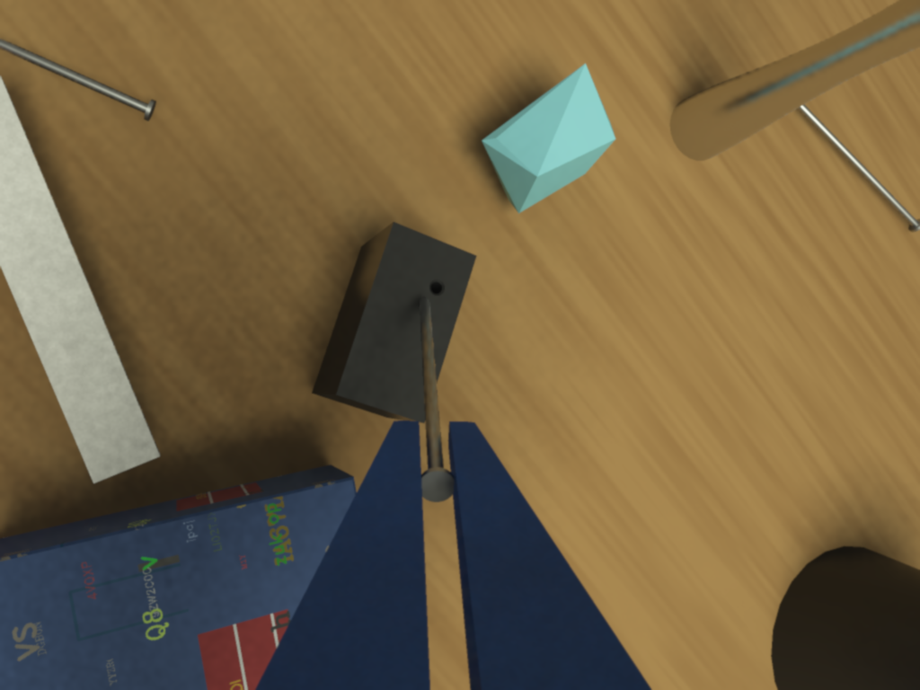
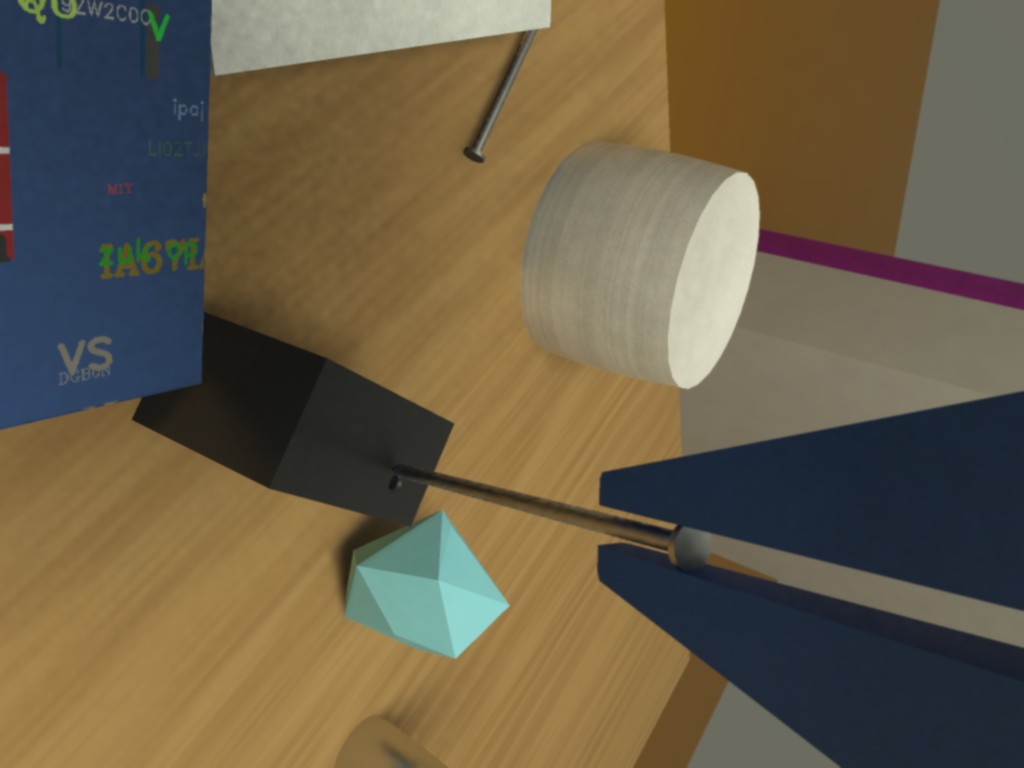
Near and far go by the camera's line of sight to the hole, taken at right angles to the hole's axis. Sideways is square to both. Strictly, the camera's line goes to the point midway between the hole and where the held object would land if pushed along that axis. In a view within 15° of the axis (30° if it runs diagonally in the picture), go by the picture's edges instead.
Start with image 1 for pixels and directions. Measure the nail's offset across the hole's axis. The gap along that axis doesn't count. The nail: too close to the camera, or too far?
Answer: Too close
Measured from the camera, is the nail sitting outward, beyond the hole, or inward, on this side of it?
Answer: Inward
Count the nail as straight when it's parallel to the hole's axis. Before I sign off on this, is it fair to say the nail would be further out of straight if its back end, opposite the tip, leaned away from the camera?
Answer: No
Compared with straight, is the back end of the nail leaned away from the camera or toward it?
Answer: Toward the camera
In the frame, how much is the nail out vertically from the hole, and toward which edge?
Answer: 1.2 mm, toward the bottom edge
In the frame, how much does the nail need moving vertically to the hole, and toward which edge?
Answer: 1.2 mm, toward the top edge
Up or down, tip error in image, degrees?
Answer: Up 20°
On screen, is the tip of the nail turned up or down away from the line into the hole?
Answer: up
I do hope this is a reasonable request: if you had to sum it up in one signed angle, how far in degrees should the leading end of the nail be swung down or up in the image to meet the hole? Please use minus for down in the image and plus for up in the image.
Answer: -20°
